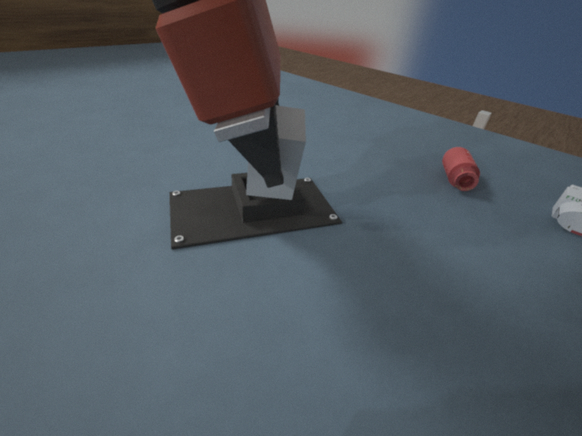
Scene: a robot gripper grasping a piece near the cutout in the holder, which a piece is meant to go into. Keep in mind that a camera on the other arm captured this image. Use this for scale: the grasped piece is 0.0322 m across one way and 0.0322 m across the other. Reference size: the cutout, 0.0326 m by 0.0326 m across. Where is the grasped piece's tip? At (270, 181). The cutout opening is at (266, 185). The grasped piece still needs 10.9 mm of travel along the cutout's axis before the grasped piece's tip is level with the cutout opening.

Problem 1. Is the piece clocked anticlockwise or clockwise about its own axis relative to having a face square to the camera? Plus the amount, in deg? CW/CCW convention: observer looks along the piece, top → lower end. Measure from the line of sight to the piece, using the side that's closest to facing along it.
3° anticlockwise
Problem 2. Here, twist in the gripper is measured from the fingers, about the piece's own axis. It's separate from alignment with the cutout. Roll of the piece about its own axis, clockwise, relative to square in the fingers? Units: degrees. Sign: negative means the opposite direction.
-1
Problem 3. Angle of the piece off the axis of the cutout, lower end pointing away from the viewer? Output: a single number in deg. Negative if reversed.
15
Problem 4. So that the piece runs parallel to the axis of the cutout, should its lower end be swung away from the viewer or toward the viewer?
toward
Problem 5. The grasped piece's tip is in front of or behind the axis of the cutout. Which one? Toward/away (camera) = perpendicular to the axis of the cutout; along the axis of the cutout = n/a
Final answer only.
in front
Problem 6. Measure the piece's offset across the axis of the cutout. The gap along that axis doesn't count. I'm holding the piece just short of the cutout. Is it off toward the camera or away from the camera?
It's off toward the camera.
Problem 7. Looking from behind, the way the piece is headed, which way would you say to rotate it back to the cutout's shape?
Counterclockwise.
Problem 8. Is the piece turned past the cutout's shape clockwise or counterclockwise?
clockwise
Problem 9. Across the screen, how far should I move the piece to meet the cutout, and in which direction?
2 mm to the left
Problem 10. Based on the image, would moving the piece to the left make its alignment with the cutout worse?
No
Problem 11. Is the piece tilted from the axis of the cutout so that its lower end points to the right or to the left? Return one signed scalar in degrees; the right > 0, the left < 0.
-4
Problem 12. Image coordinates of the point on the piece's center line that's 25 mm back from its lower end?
(274, 155)
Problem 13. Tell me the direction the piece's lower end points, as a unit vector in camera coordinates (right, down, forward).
[-0.16, 0.60, 0.78]
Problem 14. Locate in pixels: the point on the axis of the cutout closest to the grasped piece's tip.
(267, 173)
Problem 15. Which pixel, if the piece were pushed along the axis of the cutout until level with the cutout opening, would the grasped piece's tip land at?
(269, 193)
